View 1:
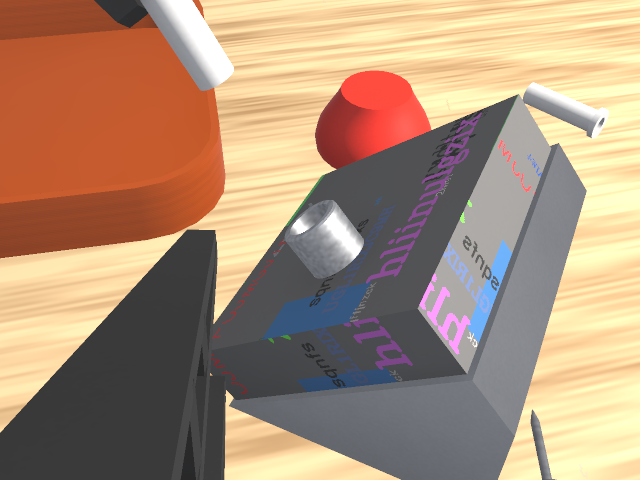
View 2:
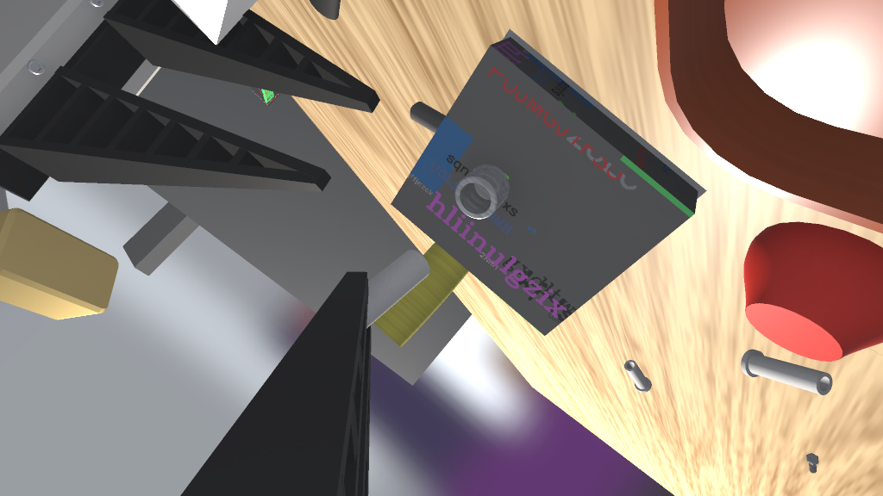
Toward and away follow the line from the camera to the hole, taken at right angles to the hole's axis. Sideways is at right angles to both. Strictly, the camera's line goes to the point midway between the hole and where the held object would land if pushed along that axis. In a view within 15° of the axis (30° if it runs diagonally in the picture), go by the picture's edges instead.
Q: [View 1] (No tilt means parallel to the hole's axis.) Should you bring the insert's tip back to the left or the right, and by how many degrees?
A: The right, 5°

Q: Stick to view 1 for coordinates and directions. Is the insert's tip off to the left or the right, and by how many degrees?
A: The left, 5°

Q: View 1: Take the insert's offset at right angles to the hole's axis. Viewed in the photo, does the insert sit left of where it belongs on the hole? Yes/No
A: No

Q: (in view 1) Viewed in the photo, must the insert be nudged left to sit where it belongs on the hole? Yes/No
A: Yes

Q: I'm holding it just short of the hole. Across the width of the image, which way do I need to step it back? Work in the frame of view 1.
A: To the left.

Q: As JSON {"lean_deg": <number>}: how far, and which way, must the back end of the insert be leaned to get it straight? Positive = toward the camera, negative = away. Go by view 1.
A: {"lean_deg": -13}

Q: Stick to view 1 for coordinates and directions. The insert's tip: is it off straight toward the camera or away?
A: Away, by 13°.

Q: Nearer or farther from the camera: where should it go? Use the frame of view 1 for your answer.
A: farther

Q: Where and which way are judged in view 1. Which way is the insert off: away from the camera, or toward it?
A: toward
